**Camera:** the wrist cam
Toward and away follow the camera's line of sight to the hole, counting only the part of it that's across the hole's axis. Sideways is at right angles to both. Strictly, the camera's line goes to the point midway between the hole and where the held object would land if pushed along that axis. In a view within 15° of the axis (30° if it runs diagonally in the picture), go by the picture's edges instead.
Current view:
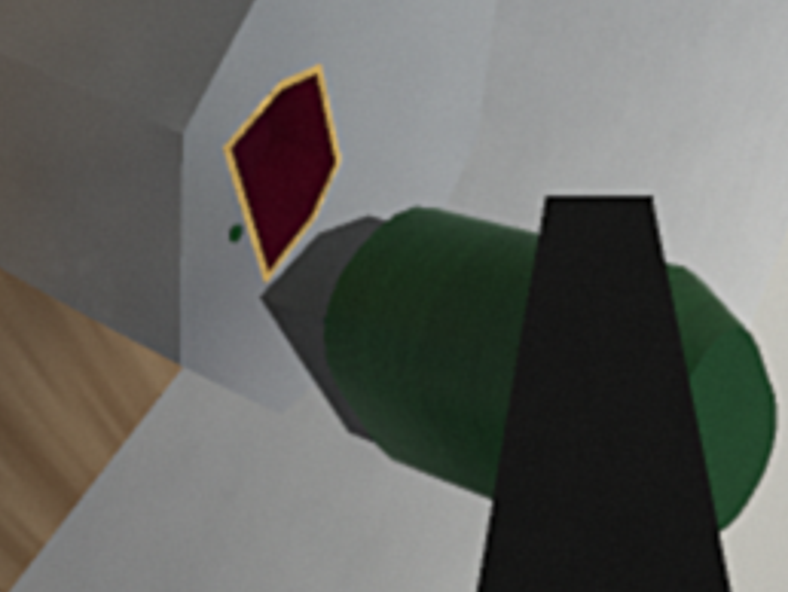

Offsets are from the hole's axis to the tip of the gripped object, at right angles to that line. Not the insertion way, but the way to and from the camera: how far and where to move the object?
3.2 mm farther from the camera
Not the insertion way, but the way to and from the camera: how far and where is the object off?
3.2 mm too close to the camera
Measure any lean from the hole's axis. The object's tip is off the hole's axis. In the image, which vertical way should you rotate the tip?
Up
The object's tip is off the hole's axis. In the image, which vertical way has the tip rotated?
Down
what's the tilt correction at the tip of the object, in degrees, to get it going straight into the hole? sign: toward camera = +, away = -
+20°
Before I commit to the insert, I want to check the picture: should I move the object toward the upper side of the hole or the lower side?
Move it toward the upper side in the picture.
